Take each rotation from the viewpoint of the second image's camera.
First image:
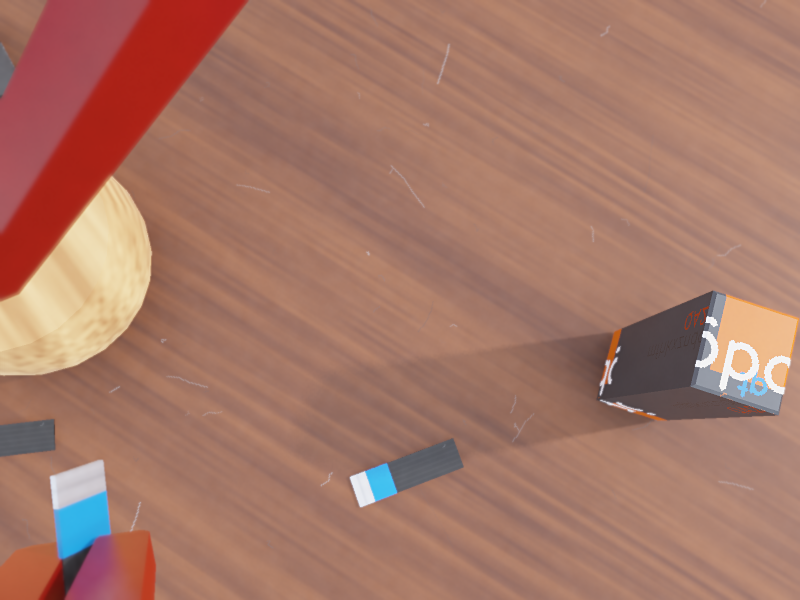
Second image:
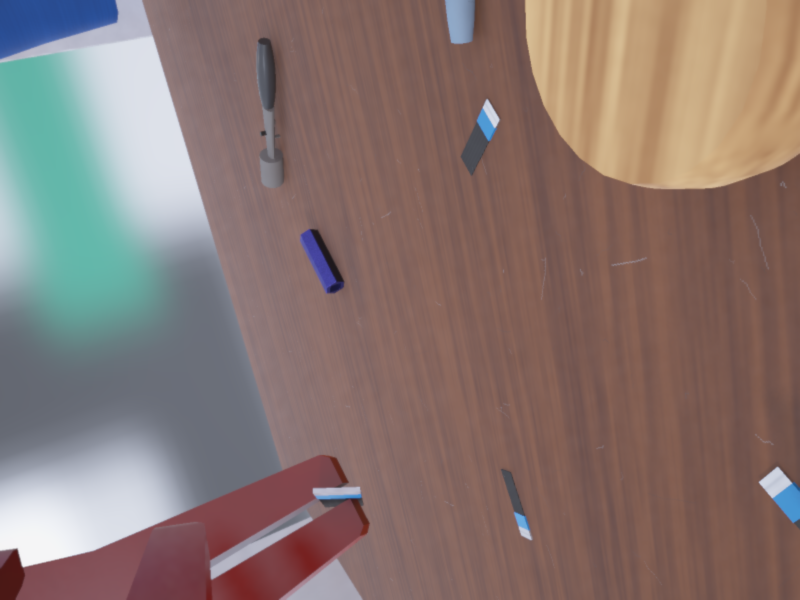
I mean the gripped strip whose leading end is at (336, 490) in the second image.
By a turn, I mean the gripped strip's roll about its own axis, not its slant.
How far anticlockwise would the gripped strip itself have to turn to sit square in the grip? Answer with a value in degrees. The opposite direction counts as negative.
27

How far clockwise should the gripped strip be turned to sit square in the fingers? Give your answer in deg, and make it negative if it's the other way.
-27
